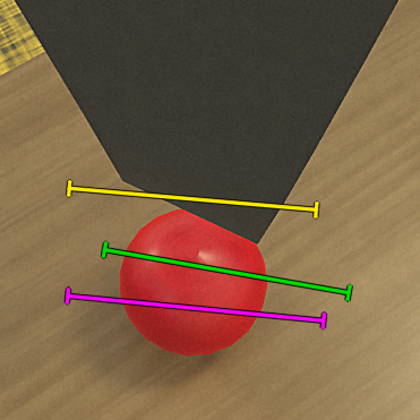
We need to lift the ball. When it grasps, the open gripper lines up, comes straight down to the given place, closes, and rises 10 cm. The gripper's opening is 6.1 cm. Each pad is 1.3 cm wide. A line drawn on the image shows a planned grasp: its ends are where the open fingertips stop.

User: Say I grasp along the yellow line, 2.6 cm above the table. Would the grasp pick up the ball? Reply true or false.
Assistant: false
